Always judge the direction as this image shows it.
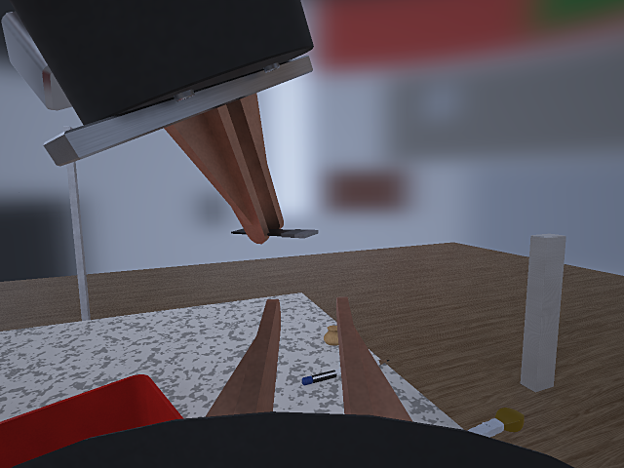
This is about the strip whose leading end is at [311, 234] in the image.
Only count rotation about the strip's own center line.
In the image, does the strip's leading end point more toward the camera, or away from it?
toward
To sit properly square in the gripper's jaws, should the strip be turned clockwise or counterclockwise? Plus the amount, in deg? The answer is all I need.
counterclockwise, 19.2 deg
